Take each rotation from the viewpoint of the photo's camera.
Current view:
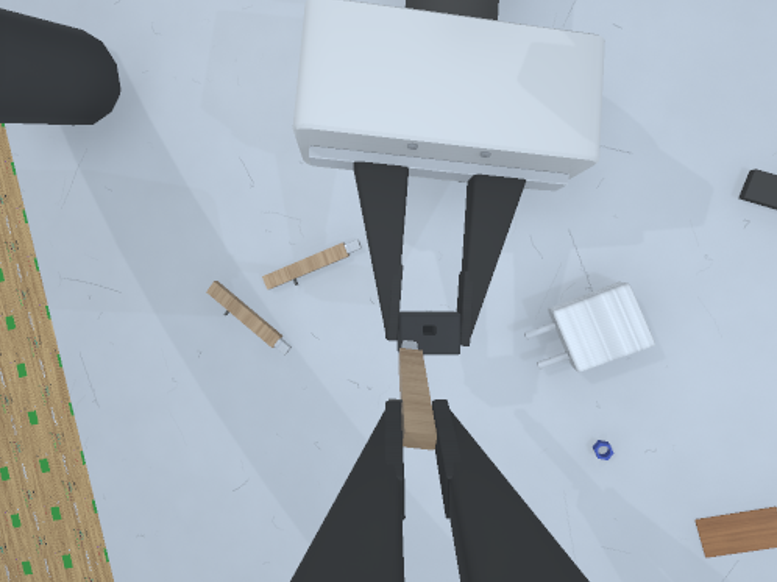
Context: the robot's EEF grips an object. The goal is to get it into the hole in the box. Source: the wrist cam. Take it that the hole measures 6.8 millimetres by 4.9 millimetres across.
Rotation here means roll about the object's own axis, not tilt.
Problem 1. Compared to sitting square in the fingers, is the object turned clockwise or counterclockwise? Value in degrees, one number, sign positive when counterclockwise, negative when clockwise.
-8.9
